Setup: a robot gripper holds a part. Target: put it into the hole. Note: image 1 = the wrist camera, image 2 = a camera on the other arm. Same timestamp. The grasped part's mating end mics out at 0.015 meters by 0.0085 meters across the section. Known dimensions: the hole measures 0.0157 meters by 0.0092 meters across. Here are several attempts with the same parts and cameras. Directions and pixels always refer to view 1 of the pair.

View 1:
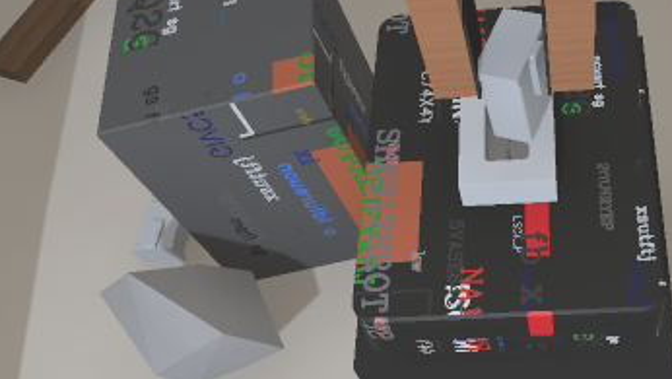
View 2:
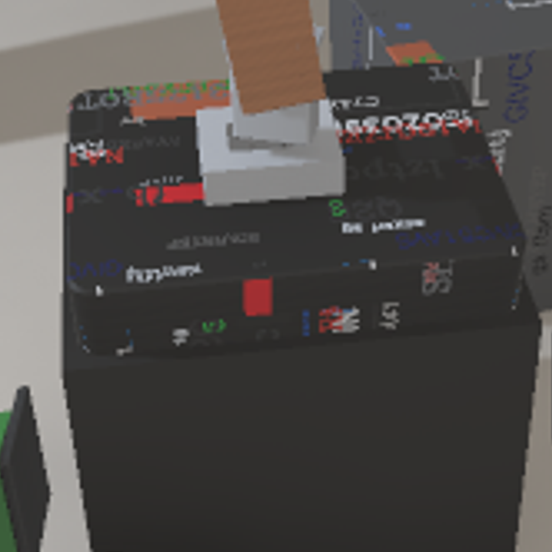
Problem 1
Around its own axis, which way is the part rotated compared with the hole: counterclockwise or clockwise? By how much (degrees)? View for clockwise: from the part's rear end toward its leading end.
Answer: clockwise, 21 deg

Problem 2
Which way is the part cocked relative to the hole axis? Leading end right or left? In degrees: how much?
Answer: right, 4 deg

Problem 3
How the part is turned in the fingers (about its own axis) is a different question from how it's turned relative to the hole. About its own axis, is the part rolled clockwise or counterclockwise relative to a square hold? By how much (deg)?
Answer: clockwise, 21 deg

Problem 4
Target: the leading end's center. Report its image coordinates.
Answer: (525, 111)

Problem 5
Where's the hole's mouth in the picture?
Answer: (506, 129)

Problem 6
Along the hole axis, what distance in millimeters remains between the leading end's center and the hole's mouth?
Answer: 4.1 mm

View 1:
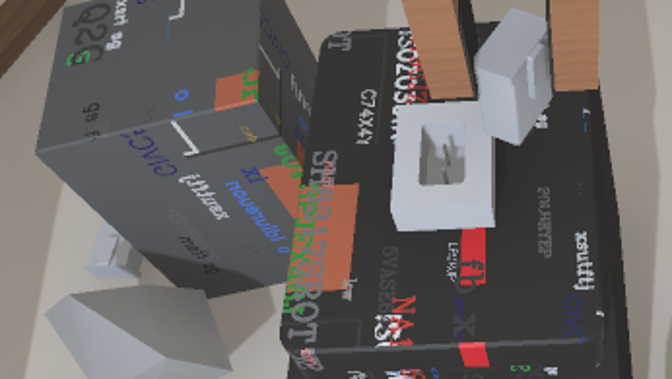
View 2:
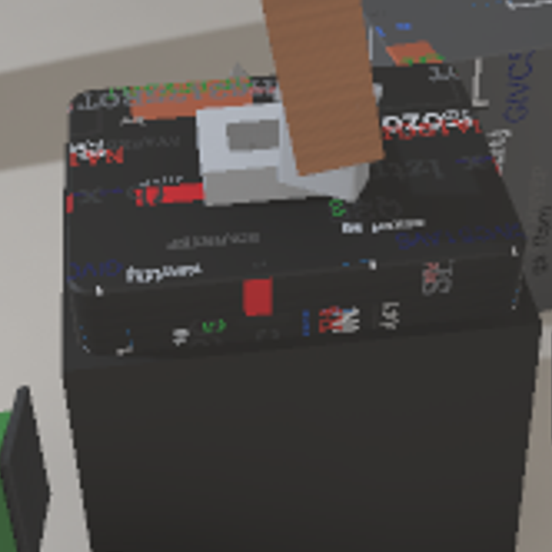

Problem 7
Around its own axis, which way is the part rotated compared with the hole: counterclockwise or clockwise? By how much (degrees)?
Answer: clockwise, 29 deg

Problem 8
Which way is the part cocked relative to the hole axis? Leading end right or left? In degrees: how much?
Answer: left, 1 deg

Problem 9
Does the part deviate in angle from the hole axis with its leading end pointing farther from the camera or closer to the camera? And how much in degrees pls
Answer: closer, 2 deg

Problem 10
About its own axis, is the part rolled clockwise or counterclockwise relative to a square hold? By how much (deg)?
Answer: clockwise, 29 deg

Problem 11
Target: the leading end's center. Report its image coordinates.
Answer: (518, 114)

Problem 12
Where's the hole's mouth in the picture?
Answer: (442, 152)

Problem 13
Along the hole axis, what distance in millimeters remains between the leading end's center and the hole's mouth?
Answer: 0.4 mm

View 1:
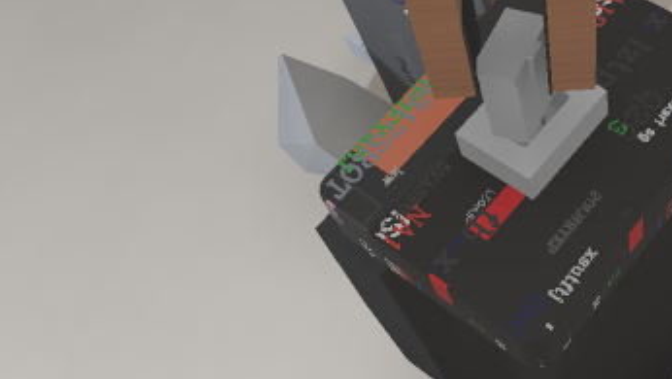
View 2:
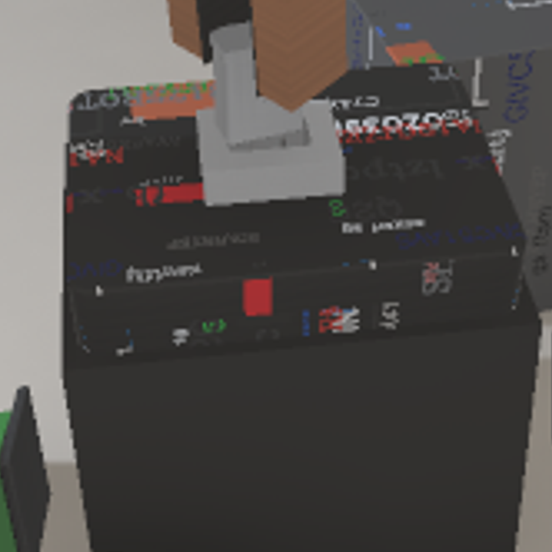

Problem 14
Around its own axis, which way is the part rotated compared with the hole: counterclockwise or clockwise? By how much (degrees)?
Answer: counterclockwise, 15 deg

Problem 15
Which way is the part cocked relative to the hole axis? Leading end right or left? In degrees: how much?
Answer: right, 1 deg

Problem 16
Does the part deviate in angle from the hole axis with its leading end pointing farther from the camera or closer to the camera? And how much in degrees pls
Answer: closer, 4 deg

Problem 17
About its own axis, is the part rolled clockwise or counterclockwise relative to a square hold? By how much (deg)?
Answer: clockwise, 24 deg

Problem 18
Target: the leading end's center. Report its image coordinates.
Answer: (524, 112)

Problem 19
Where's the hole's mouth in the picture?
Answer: (530, 111)

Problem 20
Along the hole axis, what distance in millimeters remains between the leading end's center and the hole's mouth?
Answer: 2.0 mm

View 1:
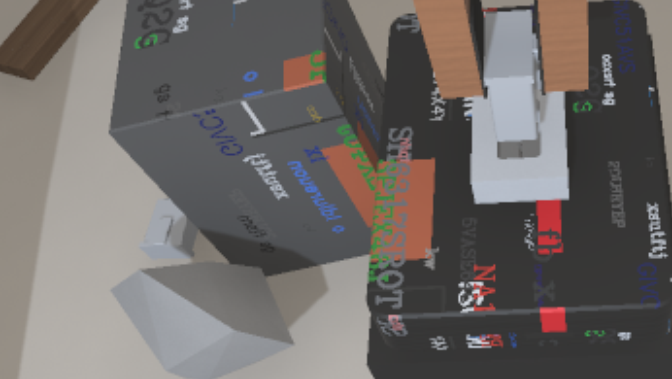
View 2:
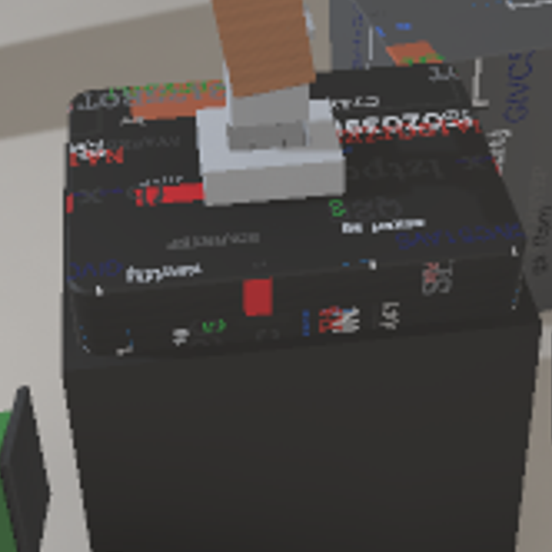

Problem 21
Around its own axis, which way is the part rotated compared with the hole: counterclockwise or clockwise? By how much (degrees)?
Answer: 0 deg

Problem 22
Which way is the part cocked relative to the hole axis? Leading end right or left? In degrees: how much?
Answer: 0 deg

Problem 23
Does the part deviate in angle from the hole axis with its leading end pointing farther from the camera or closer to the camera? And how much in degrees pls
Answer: 0 deg

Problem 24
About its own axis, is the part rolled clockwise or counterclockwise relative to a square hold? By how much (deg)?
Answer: 0 deg

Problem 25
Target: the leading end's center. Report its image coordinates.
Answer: (516, 112)

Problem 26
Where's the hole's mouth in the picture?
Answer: (518, 127)

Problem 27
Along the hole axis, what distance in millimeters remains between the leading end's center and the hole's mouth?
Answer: 5.2 mm

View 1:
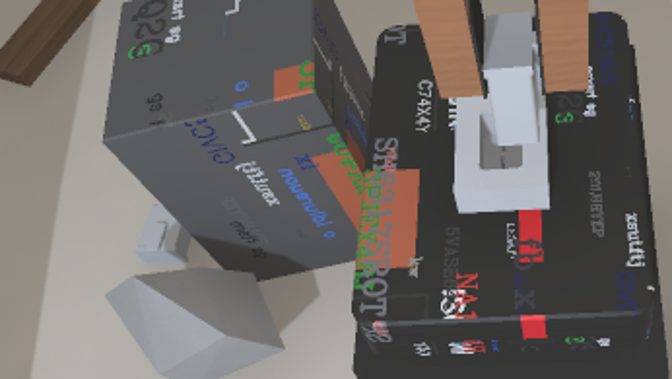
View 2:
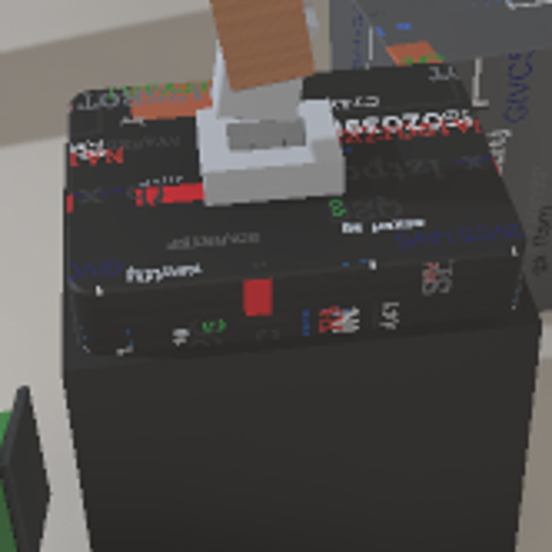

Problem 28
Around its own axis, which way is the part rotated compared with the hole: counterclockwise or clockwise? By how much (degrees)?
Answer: 0 deg

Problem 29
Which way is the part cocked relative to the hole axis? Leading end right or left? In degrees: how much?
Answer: 0 deg

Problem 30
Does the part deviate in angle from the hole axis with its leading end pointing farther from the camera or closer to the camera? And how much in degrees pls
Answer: closer, 9 deg

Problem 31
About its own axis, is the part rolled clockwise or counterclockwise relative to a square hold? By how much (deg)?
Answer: 0 deg

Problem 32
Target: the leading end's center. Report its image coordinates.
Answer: (518, 120)

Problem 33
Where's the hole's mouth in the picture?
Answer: (500, 139)

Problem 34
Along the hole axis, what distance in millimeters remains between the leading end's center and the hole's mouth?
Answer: 9.9 mm
